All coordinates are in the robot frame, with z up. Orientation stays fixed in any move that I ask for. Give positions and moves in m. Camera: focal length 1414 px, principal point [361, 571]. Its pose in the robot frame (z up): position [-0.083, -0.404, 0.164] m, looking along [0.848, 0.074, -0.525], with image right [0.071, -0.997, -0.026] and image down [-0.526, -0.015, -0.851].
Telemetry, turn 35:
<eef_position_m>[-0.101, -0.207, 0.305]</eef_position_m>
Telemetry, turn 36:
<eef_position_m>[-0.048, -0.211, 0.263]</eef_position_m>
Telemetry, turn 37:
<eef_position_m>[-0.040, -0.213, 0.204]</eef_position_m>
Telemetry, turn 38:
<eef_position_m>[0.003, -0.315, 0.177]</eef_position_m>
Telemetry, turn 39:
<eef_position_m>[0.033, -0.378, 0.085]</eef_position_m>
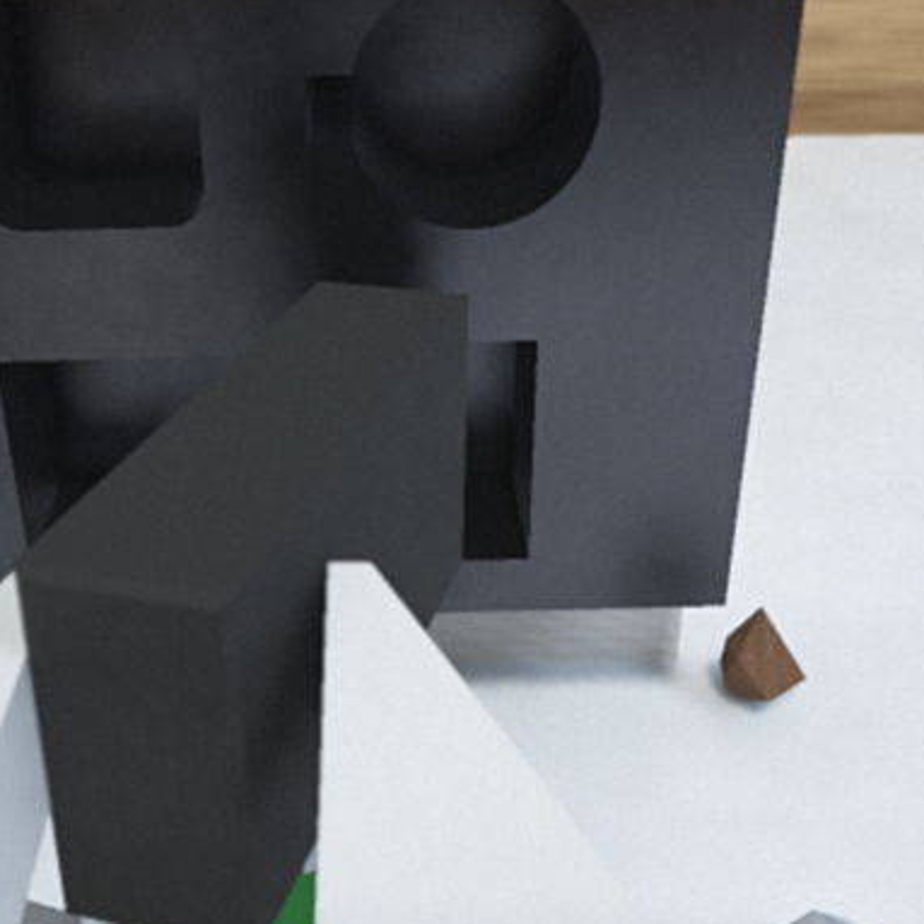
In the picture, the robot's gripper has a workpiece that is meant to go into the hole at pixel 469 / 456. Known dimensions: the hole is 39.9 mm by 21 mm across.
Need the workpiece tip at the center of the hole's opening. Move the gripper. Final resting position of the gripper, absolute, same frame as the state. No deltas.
[0.065, -0.388, 0.064]

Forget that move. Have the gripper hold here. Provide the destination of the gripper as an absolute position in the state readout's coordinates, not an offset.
[0.033, -0.378, 0.085]
